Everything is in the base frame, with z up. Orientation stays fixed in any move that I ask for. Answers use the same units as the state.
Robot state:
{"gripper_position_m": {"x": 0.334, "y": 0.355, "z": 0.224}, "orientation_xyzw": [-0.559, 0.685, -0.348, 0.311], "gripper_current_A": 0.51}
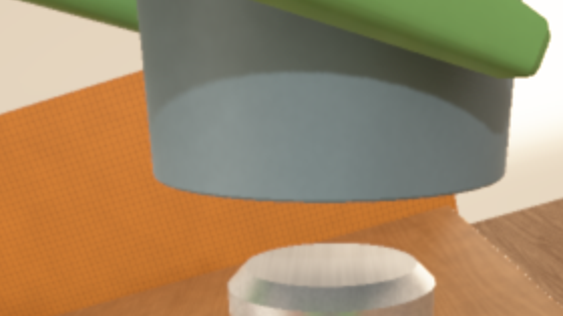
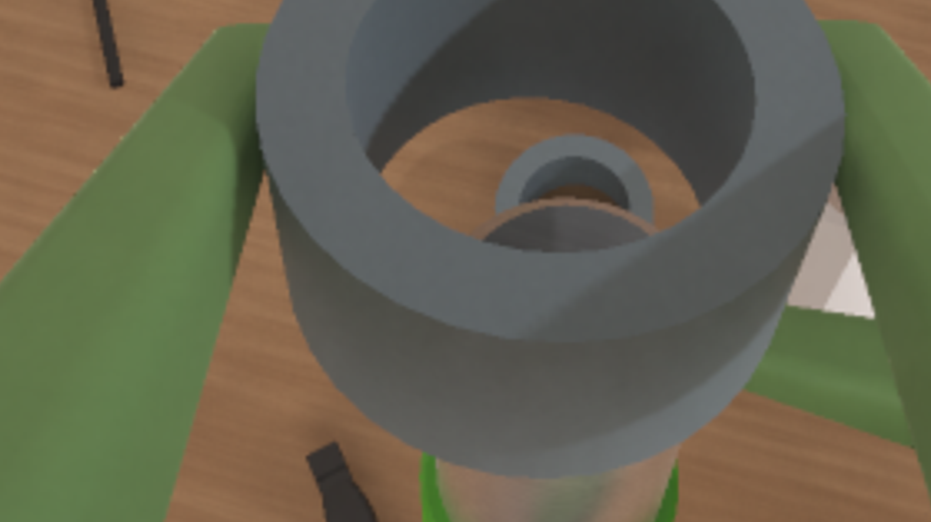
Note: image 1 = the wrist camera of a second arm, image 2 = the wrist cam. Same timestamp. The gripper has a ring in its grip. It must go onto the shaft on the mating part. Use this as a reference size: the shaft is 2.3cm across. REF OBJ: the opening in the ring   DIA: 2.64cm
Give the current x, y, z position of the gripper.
{"x": 0.334, "y": 0.355, "z": 0.224}
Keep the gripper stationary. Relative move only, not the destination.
{"x": 0.000, "y": 0.000, "z": 0.000}
